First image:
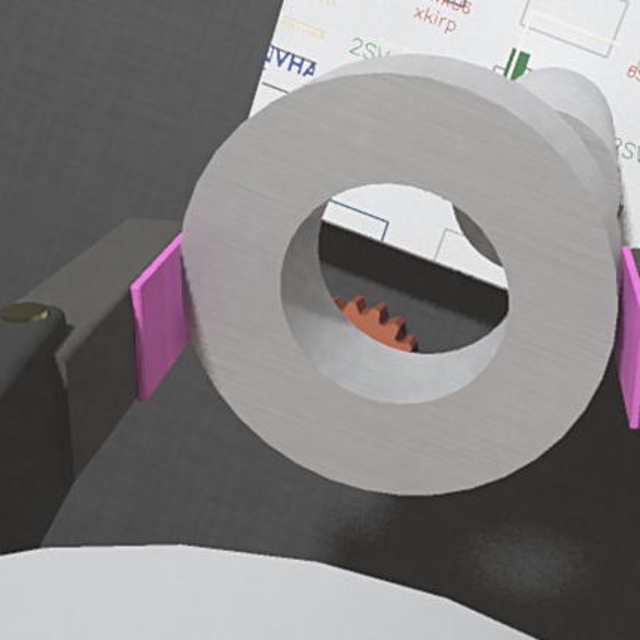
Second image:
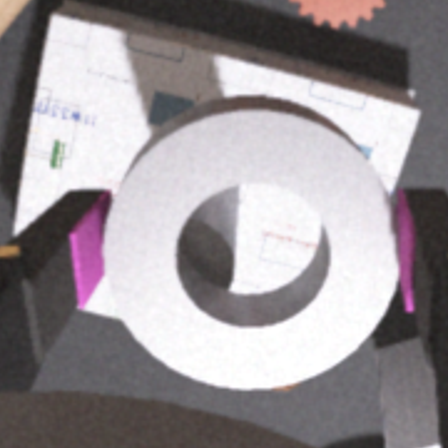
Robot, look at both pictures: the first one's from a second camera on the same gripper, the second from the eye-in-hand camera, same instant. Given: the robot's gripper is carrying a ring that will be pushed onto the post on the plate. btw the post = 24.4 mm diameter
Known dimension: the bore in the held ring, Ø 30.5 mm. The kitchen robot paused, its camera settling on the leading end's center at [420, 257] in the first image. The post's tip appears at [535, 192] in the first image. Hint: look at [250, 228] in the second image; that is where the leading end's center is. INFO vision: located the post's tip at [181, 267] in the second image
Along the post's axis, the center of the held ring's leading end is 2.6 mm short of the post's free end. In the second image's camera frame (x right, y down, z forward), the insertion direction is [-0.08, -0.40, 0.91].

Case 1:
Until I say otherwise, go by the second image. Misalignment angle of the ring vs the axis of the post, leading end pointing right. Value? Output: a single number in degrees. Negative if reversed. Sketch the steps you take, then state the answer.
Leading end at [250, 228]
10 mm back along its center line: [251, 245]
If it were straight, that would be at [249, 248]
The difference has a component of 1.9 px right
At about 4.93 px/mm, that's 1.9 / 4.93 = 0.4 mm
Its rear end leans asin(0.4 / 10) = 2° that way, so its leading end points left
=> -2
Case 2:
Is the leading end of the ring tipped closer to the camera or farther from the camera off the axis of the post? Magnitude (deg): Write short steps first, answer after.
If it were straight, the ring would be seen about 24° from end-on
It's seen about 20° from end-on
Its rear end leans 24 - 20 = 4° closer to the camera, so its leading end points farther from the camera
=> 4° farther
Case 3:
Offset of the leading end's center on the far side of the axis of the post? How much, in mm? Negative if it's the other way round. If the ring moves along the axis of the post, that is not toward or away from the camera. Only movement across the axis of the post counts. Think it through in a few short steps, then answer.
Leading end at [250, 228], post at [181, 267]
Gap along the axis ≈ 2.6 mm
Pushed straight on, it lands at [250, 223]
Its miss has a component of 51.8 px closer to the camera
Scale that way ≈ 4.1 px/mm
Offset = 51.8 / 4.1 = 12.6 mm
=> -12.6
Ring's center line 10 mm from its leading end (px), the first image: [405, 279]
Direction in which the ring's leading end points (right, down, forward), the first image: [0.13, -0.33, 0.93]
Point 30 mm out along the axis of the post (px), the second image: [167, 339]
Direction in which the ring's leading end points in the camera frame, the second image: [-0.13, -0.34, 0.93]
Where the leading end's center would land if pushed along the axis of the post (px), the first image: [422, 252]
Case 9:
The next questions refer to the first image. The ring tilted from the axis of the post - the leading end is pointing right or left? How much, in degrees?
3° right
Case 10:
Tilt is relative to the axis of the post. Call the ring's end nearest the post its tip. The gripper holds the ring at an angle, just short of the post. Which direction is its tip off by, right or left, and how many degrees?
Right, 3 degrees
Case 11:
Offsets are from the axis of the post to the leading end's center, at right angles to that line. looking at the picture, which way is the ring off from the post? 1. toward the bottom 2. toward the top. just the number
1
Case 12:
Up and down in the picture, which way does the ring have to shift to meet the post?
Up
